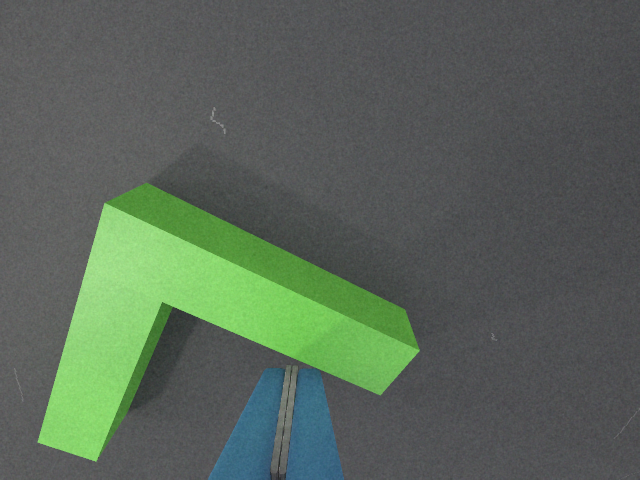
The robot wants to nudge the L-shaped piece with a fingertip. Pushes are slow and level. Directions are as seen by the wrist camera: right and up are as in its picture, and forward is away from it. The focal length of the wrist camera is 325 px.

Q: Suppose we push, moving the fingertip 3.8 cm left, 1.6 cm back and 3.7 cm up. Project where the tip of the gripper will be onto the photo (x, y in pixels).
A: (130, 260)

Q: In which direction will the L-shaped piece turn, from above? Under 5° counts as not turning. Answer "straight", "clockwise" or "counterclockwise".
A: counterclockwise

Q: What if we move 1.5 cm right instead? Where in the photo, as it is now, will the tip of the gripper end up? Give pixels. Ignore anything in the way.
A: (345, 384)
